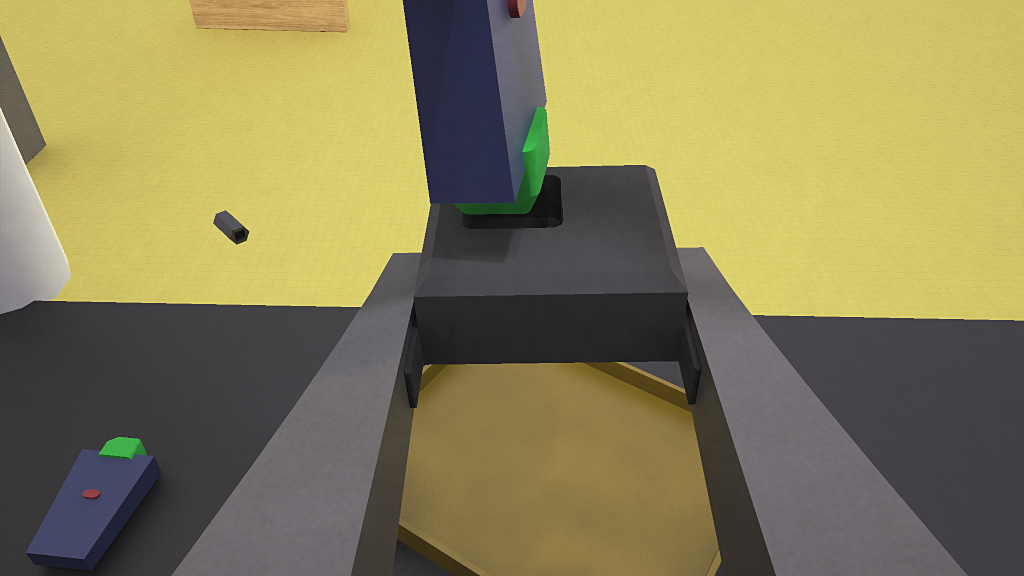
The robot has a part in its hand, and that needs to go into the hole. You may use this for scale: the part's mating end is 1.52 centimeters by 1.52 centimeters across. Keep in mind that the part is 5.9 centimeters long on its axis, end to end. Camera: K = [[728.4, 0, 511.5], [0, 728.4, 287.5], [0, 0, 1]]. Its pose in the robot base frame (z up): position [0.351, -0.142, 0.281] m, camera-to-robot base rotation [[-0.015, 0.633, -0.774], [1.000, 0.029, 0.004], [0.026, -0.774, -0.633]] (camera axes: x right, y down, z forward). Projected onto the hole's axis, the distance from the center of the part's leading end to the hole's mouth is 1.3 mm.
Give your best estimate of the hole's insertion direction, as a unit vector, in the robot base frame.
[0.00, 0.06, -1.00]

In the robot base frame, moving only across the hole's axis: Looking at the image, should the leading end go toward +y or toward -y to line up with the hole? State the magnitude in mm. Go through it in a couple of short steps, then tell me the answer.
Move to the right ≈ 1.9 mm, along [-0.04, 1.00, 0.06]
Move further from the camera ≈ 0.6 mm, along [-1.00, -0.04, 0.00]
y: 1.9 × 1.0 + 0.6 × -0.04 = 1.9 mm
Answer: +y, 1.9 mm

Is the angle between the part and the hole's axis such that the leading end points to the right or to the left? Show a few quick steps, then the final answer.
Leading end at (501, 196)
20 mm back along its center line: (484, 77)
If it were straight, that would be at (495, 78)
The difference has a component of 10.3 px to the left
At about 6.87 px/mm, that's 10.3 / 6.87 = 1.5 mm
Its rear end leans asin(1.5 / 20) = 4° that way, so its leading end points to the right
Answer: Right

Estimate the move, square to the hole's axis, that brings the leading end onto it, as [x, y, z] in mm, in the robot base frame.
[-0.7, 1.9, 0.1]

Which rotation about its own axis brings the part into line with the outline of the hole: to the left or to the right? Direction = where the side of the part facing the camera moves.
Right

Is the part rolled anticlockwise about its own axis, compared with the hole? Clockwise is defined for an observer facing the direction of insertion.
No

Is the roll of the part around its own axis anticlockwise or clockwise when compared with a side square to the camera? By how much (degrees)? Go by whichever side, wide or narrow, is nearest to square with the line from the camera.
Clockwise, 14°

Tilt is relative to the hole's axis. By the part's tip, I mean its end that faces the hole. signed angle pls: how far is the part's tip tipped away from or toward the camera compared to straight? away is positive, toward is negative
-2°

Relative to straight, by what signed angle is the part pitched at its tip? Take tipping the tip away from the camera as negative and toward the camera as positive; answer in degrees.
+2°

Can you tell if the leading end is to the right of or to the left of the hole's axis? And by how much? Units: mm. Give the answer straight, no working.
Left, 1.9 mm
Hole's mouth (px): (513, 200)
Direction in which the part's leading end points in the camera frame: [0.11, 0.79, 0.60]
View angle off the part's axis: 60°
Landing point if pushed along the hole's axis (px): (501, 202)
